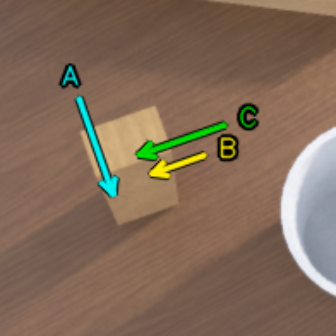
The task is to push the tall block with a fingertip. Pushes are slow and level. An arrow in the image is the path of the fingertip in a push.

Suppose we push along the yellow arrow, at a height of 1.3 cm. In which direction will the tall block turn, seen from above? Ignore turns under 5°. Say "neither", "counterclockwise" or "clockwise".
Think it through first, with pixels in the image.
The push goes from (204, 155) to (152, 173).
In the image, it goes mostly left.
The center of mass is at (134, 171). Projected to the push's height, it's at (140, 190).
The push's line passes above the center of mass.
Pushing left, above the center of mass, turns it counterclockwise.
Answer: counterclockwise
